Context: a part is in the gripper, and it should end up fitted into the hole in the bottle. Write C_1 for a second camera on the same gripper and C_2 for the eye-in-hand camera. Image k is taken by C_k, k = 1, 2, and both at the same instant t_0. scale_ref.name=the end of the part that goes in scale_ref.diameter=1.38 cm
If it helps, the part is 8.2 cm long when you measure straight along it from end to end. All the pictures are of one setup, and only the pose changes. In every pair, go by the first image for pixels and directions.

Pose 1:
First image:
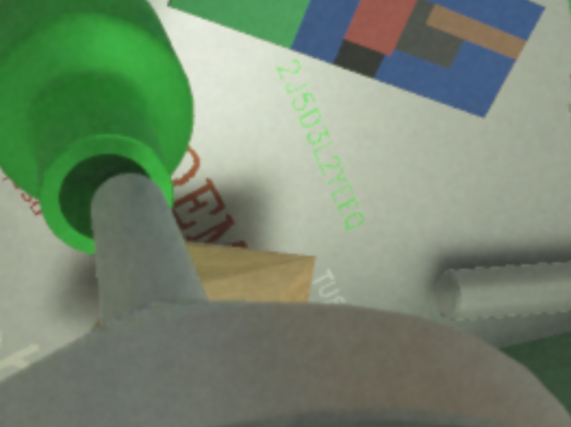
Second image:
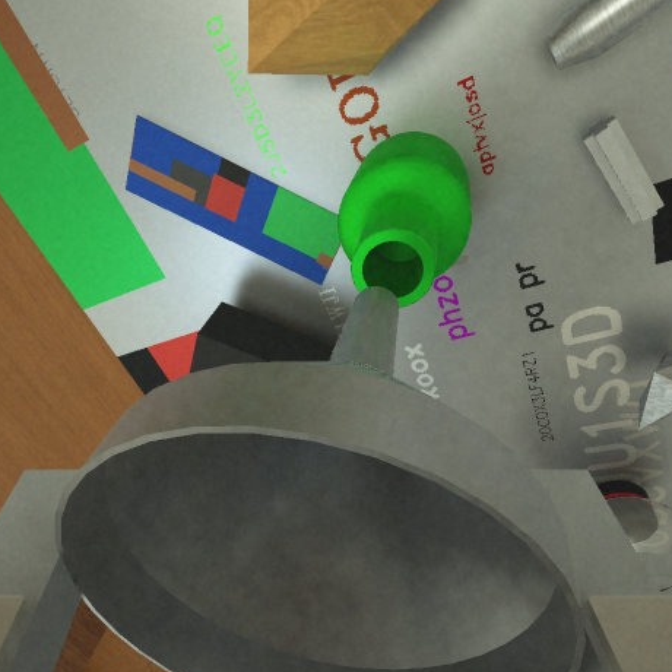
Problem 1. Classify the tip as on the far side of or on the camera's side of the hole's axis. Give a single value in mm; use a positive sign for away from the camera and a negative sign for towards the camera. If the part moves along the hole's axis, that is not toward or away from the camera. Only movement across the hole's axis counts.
-4.1

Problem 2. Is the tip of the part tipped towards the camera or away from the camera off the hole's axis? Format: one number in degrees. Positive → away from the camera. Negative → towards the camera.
0.0

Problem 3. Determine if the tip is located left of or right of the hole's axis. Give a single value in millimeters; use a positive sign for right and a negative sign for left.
+2.8
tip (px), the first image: (129, 208)
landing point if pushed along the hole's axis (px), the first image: (120, 172)
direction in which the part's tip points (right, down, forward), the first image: [-0.22, -0.60, 0.77]
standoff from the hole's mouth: 12.2 mm

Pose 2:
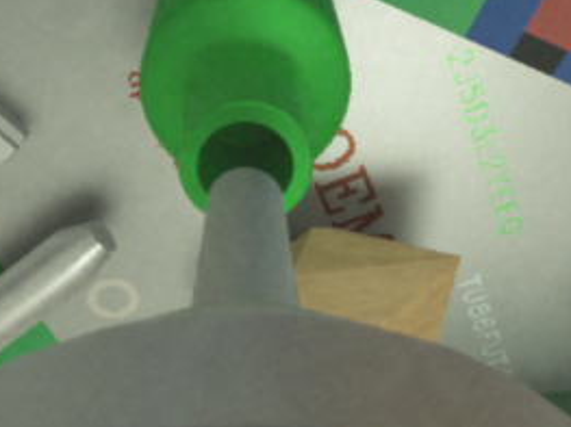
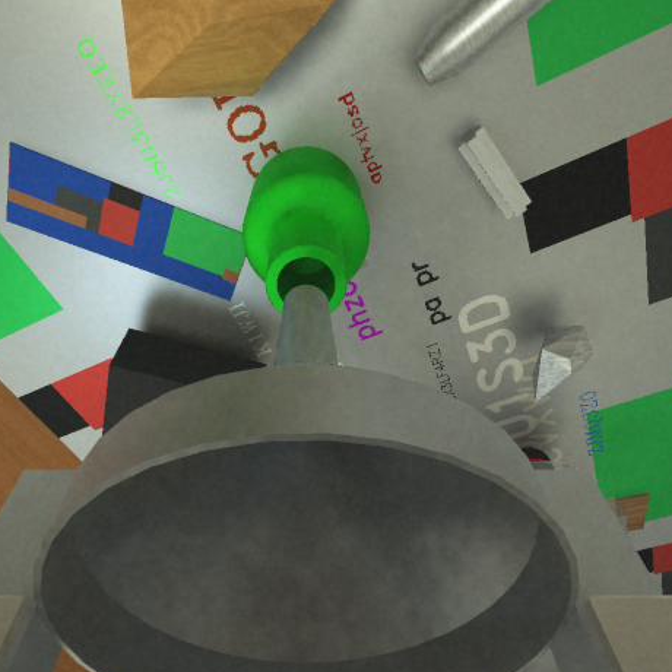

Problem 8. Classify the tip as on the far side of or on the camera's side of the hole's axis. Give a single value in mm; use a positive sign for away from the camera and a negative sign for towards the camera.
0.0

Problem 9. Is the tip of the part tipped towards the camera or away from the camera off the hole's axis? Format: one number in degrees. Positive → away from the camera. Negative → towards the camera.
0.0

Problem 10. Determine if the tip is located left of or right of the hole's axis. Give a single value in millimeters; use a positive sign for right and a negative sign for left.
0.0
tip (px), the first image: (245, 202)
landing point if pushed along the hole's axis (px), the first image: (245, 168)
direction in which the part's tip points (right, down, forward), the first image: [0.00, -0.62, 0.79]
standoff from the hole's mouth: 11.2 mm

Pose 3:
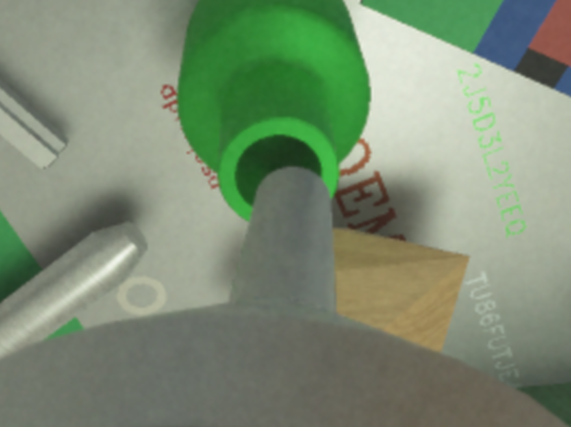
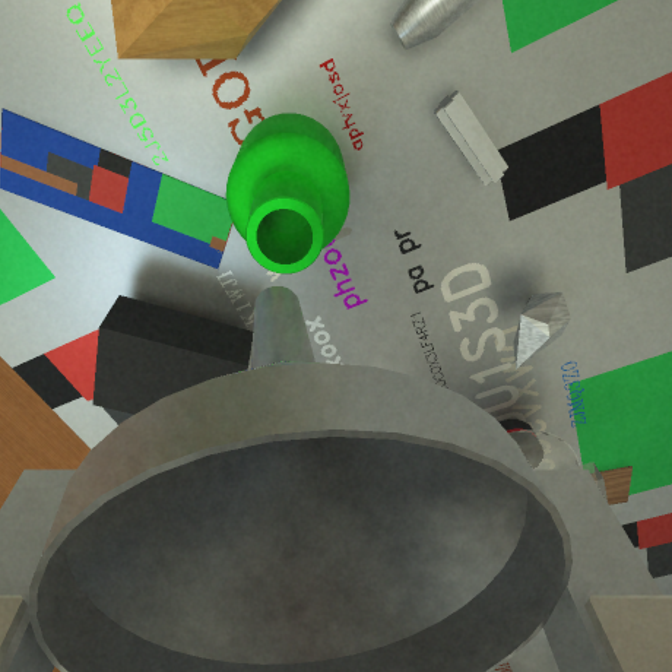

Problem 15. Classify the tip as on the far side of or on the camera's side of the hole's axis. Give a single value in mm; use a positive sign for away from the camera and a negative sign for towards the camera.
-7.9

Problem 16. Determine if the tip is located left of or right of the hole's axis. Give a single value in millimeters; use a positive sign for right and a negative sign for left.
+2.0
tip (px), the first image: (293, 201)
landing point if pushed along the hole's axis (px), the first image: (286, 132)
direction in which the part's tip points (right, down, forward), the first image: [0.09, -0.62, 0.78]
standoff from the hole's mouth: 24.6 mm

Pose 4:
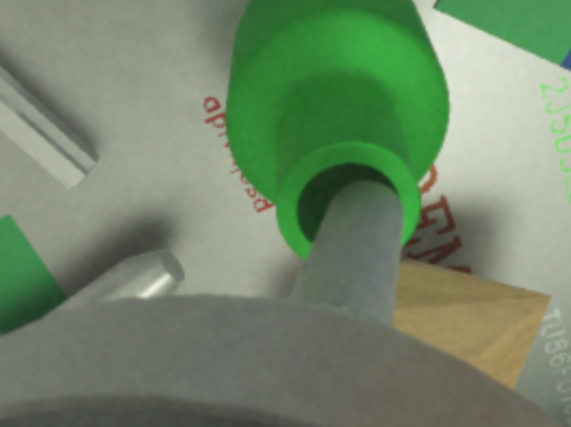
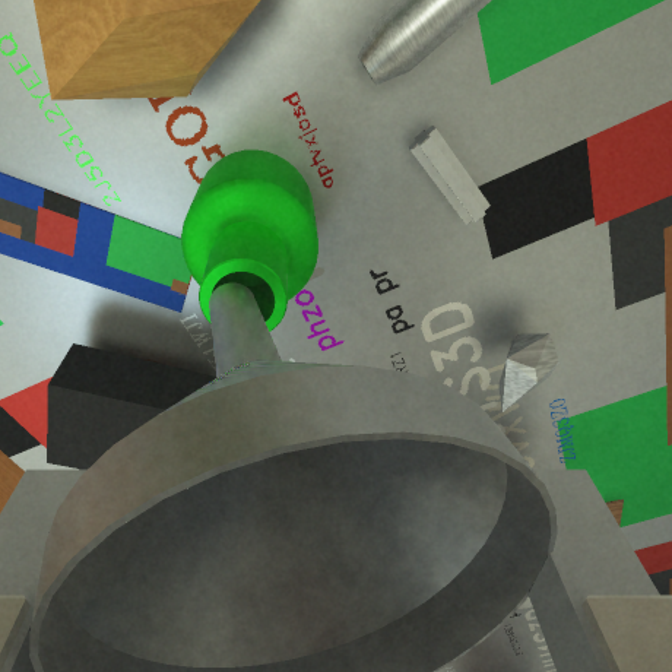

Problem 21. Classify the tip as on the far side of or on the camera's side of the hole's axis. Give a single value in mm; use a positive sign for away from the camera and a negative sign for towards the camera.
+0.6

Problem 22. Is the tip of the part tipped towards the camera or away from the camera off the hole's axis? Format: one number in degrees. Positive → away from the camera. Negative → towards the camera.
+3.6

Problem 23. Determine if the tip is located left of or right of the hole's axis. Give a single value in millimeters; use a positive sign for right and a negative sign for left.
+2.5
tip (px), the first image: (366, 215)
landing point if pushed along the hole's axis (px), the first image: (365, 211)
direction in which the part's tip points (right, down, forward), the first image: [0.23, -0.58, 0.78]
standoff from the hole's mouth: 1.3 mm

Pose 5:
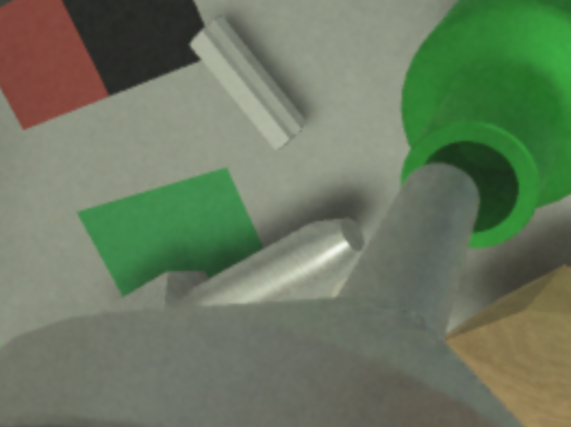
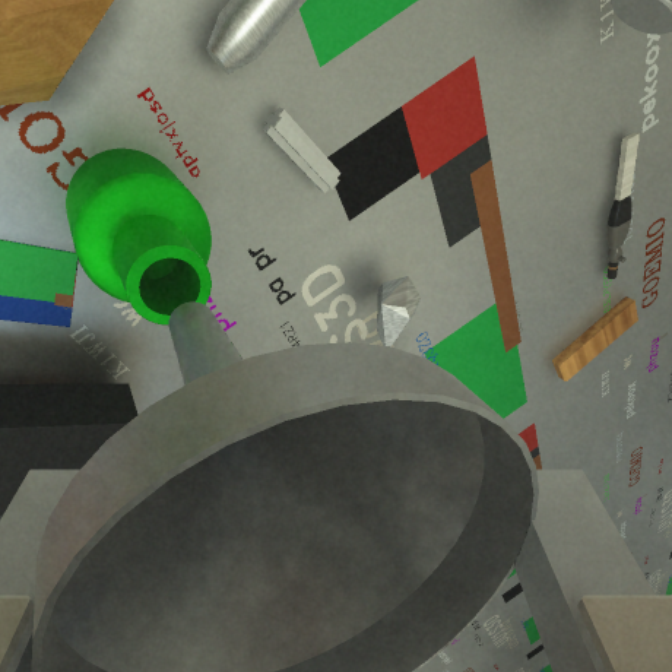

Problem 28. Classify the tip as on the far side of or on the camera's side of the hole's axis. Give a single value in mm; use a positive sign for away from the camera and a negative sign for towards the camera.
-3.4

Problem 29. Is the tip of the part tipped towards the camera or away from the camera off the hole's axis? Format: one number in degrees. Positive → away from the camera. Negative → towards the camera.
-1.5

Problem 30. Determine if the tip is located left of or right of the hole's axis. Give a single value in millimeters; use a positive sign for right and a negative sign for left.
-2.8
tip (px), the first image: (439, 199)
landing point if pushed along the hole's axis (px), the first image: (460, 162)
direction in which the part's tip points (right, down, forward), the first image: [0.36, -0.61, 0.70]
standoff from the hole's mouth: 12.9 mm

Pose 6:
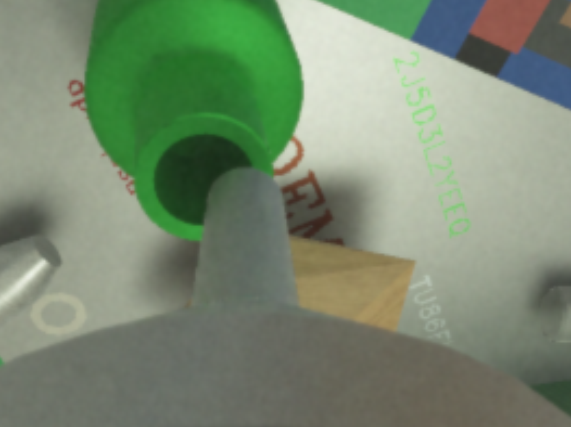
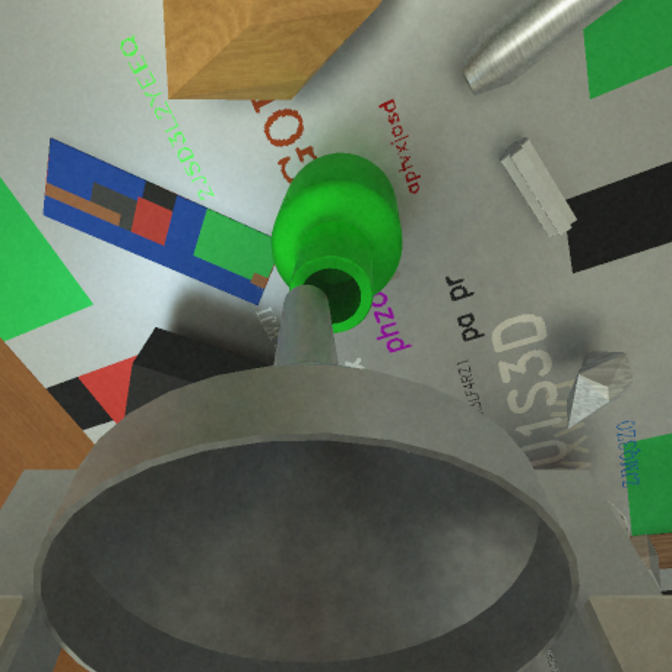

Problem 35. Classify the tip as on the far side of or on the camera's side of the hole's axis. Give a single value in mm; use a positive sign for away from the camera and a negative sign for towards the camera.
+1.2

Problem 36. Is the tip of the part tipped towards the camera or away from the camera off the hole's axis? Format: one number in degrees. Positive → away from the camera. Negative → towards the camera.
+0.8

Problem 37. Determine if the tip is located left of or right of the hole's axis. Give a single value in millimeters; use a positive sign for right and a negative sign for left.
+5.6
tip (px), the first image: (245, 202)
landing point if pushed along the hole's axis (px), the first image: (241, 182)
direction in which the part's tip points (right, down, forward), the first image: [0.00, -0.62, 0.79]
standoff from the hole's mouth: 6.1 mm
